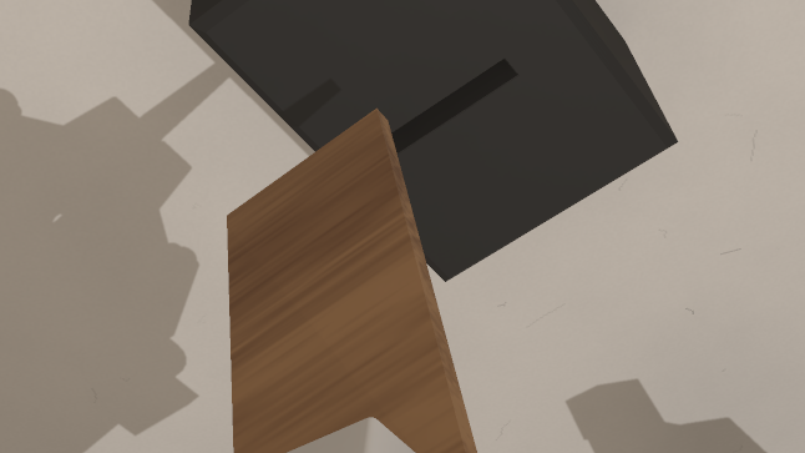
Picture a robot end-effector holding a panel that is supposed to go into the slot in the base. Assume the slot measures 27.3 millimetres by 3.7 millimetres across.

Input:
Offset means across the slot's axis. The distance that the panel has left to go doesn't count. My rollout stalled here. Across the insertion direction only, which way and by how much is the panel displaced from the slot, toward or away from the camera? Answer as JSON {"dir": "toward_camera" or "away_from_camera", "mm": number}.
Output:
{"dir": "toward_camera", "mm": 6.2}
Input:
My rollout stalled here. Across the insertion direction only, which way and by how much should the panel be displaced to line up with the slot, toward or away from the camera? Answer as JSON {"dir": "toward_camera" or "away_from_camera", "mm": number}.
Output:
{"dir": "away_from_camera", "mm": 6.2}
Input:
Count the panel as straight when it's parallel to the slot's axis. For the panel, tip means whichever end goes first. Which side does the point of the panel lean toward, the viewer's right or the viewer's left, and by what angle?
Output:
The viewer's left, 3.3°
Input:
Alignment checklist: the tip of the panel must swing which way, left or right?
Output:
right
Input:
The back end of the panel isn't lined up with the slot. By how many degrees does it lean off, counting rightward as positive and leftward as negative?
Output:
+3.3°
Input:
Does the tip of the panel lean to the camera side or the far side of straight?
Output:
It leans to the far side, by 2.3°.
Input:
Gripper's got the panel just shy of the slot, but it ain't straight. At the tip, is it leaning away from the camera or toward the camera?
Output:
Away
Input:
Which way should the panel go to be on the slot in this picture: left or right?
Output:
right
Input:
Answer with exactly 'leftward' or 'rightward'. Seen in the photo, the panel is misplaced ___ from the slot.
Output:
leftward
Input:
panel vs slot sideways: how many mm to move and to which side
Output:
19.6 mm, right
